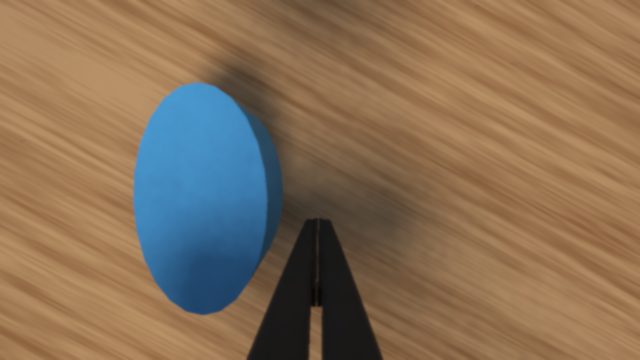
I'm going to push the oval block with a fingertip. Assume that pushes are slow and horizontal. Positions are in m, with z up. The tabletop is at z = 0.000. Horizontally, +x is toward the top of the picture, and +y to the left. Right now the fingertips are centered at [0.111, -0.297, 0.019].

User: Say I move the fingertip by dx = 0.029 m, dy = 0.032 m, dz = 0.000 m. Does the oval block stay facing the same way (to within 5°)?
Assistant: No
